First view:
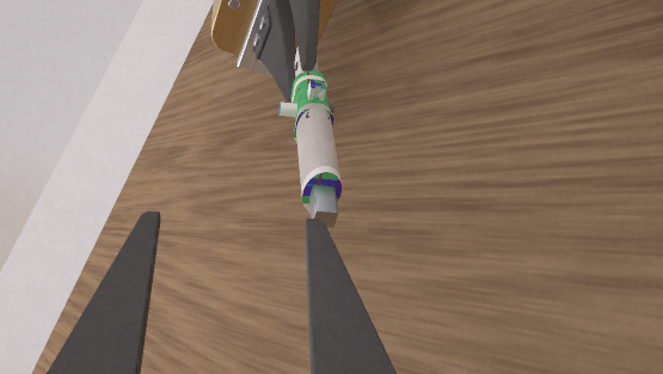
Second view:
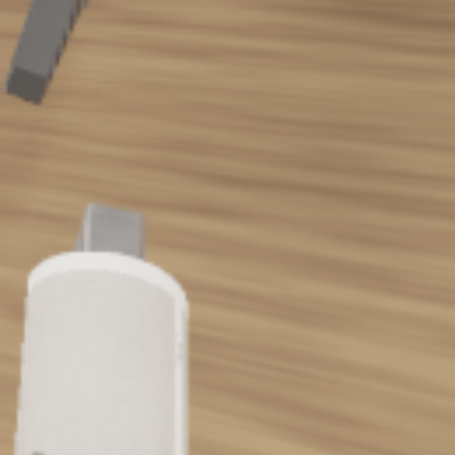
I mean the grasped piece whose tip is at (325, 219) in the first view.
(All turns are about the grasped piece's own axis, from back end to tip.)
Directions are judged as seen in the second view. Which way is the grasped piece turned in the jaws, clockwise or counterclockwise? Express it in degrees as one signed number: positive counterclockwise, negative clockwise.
-12

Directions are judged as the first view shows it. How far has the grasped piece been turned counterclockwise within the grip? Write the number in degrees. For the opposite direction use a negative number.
12

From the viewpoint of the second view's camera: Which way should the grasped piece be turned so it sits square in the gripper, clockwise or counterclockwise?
counterclockwise

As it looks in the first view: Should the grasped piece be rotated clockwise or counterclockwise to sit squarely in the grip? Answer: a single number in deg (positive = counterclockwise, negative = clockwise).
-12

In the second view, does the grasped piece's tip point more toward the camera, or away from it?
away
